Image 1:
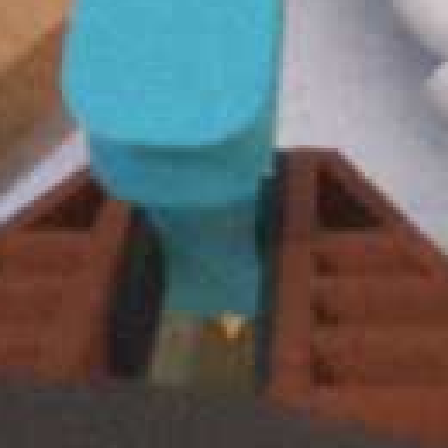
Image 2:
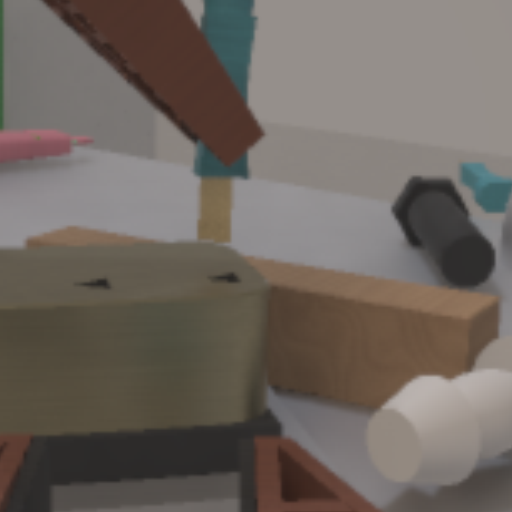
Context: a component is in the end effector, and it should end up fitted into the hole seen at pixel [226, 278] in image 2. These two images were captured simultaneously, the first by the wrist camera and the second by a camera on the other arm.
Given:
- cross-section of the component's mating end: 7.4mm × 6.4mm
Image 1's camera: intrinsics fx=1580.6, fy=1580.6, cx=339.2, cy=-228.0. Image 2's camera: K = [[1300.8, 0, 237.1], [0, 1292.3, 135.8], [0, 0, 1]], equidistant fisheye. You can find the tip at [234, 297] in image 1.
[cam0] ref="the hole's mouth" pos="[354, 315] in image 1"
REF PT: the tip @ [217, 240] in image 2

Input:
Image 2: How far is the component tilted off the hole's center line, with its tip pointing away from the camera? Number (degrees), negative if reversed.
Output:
-5

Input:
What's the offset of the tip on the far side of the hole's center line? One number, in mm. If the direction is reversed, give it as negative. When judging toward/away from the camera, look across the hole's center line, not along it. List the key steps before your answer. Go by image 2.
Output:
Image 2: tip at [217, 240], hole at [226, 278]
Image 1: tip at [234, 297], hole at [354, 315]
Let g be the gap along the axis, d the offset away from image 2's camera, and s the offset to the right in image 2
s ≈ -2.0 mm
In image 2 it looks 8.0 mm out along the axis: 0.96 g + 0.26 d = 8.0
In image 1 it looks -11.5 mm across the axis (right is positive): -0.98 d - 0.22 s = -11.5
Solving: g = 5.0 mm, d = 12.2 mm
So: 12.2

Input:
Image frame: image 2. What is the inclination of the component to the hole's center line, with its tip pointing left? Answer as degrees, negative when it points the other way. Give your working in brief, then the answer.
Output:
Tip at [217, 240]
30 mm back along its center line: [224, 99]
If it were straight, that would be at [219, 100]
The difference has a component of 4.7 px right
At about 4.8 px/mm, that's 4.7 / 4.8 = 1.0 mm
Its top leans asin(1.0 / 30) = 2° that way, so its tip points left
So: 2
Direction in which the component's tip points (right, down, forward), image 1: [0.00, 0.55, 0.84]
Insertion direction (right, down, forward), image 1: [-0.08, 0.50, 0.86]
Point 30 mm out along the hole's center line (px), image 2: [229, 133]
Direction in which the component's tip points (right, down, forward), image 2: [-0.05, 1.00, 0.06]
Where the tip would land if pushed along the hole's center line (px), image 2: [216, 263]
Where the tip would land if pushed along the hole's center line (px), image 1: [233, 307]

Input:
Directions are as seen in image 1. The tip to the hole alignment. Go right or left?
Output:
Right
